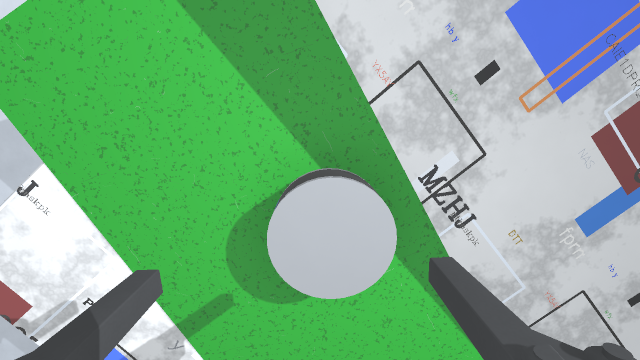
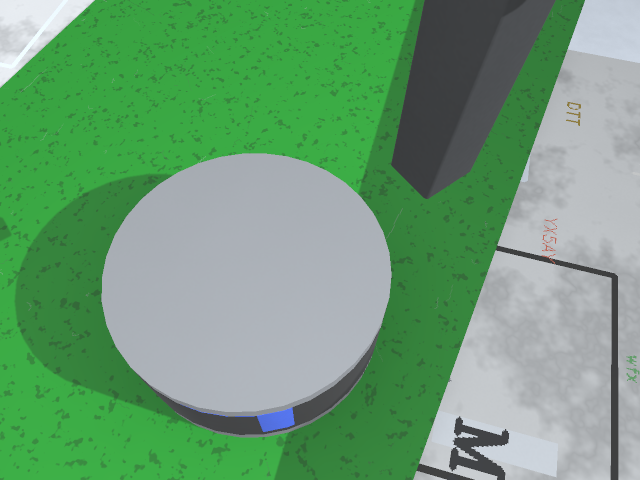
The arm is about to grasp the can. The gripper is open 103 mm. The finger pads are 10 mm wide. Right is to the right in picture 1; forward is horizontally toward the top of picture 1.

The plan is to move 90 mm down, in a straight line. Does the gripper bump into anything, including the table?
Yes

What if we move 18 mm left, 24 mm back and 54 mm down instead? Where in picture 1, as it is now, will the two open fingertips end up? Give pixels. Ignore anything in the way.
[185, 265] and [359, 258]

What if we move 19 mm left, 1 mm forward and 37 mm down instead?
[163, 238] and [364, 230]

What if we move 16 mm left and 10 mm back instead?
[123, 305] and [386, 294]

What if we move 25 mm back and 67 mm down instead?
[222, 257] and [383, 250]

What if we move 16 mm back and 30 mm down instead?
[196, 276] and [402, 267]

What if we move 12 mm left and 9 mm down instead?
[143, 269] and [392, 259]
